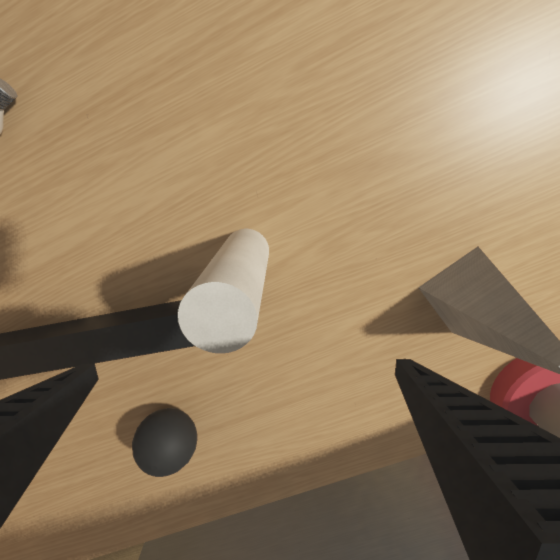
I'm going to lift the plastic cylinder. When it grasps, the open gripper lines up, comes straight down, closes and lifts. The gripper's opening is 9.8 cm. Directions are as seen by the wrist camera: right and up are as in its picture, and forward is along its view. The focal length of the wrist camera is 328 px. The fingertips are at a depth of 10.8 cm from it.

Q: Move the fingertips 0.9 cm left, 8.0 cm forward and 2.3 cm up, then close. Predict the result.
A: It's held firmly, and lifts cleanly.
